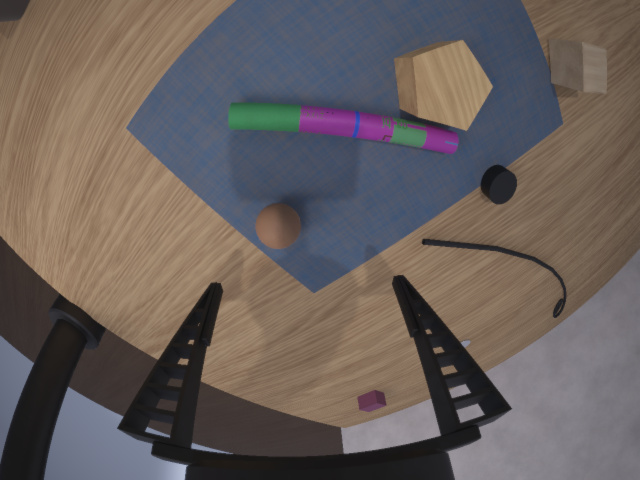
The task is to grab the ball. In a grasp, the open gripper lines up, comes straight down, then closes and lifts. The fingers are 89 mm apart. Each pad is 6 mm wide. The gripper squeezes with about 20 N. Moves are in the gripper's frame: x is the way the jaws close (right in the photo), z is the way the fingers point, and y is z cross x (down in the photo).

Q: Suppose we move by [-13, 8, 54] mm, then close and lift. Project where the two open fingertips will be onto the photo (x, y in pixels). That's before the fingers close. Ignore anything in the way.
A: [224, 239] and [351, 234]

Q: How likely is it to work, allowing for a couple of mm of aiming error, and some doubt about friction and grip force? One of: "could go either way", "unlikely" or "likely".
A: could go either way
